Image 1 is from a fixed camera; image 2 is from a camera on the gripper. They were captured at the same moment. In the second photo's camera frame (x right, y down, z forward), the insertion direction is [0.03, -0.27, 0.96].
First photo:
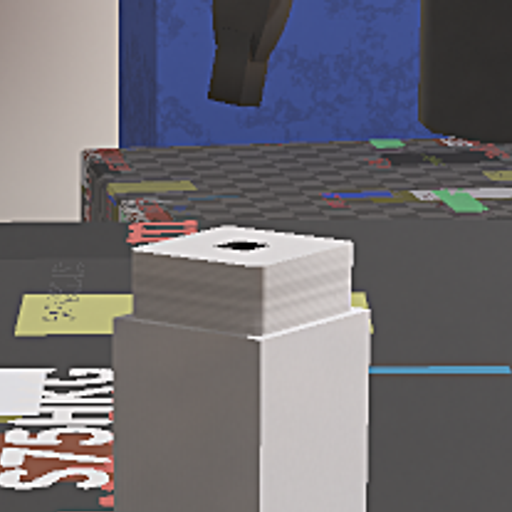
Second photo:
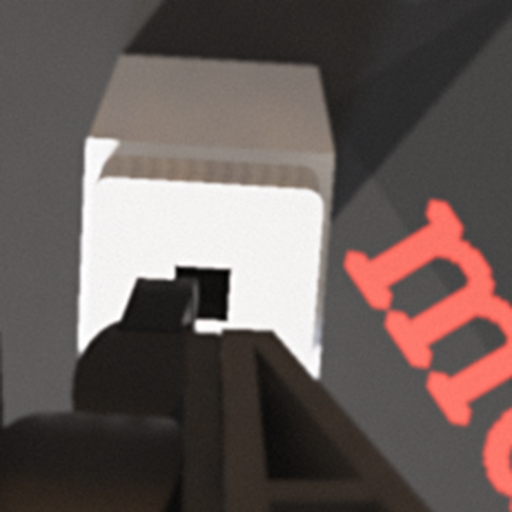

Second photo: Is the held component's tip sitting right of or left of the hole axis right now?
left
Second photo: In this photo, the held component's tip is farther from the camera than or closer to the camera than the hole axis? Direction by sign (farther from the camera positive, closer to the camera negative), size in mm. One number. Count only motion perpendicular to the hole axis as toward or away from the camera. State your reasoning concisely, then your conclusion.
The second photo: tip at (167, 303), hole at (201, 293)
The first photo: tip at (233, 103), hole at (242, 245)
Let g be the gap along the axis, d the offset away from the second photo's camera, and s the offset to the right in the second photo
s ≈ -2.5 mm
In the second photo it looks 0.9 mm out along the axis: 0.33 g + 0.95 d + 0.03 s = 0.9
In the first photo it looks 15.4 mm out along the axis: 0.98 g + 0.14 d + 0.11 s = 15.4
Solving: g = 16.7 mm, d = -4.8 mm
Answer: -4.8
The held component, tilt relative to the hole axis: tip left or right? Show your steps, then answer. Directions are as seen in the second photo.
Tip at (167, 303)
20 mm back along its center line: (115, 455)
If it were straight, that would be at (151, 414)
The difference has a component of 31.8 px left
At about 16.75 px/mm, that's 31.8 / 16.75 = 1.9 mm
Its rear end leans asin(1.9 / 20) = 5° that way, so its tip points right
Answer: right
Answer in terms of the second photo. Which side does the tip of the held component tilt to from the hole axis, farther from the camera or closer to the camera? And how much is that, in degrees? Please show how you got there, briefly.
Tip at (167, 303)
20 mm back along its center line: (115, 455)
If it were straight, that would be at (151, 414)
The difference has a component of 47.0 px farther from the camera
At about 15.45 px/mm, that's 47.0 / 15.45 = 3.0 mm
Its rear end leans asin(3.0 / 20) = 9° that way, so its tip points closer to the camera
Answer: closer, 9°
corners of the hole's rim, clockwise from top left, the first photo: (213, 246), (238, 240), (271, 244), (246, 251)
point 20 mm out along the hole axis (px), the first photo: (244, 66)
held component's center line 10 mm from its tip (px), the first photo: (250, 11)
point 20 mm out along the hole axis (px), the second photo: (193, 387)
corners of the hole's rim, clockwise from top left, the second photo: (174, 265), (231, 268), (228, 321), (172, 318)
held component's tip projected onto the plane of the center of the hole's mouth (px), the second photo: (177, 234)
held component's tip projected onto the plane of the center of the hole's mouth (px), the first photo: (232, 254)
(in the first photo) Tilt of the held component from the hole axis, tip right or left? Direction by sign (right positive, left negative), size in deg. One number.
-10
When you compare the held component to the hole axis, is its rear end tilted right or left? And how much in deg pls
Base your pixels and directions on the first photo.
right, 10°
